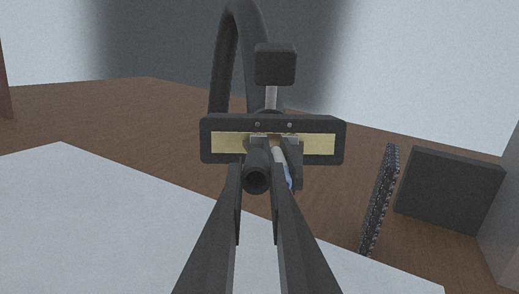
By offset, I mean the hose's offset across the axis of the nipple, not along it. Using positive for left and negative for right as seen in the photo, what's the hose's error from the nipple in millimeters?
+14.3 mm
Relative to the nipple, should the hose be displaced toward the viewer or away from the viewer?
Away from the viewer
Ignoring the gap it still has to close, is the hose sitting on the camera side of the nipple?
Yes
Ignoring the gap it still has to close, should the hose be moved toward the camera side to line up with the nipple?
No
